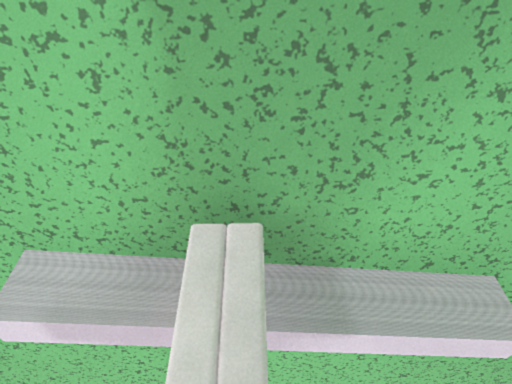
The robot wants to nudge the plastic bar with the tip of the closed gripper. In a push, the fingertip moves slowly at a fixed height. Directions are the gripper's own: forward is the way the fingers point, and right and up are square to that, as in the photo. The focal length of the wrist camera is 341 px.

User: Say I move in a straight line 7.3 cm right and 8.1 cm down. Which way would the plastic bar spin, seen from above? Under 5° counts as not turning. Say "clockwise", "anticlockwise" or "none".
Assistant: clockwise

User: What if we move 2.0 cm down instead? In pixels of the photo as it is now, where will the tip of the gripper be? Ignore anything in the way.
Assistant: (232, 272)

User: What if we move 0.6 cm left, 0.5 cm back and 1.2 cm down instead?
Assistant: (213, 271)

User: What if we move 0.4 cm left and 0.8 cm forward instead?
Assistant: (218, 225)

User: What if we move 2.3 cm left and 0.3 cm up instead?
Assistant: (164, 238)
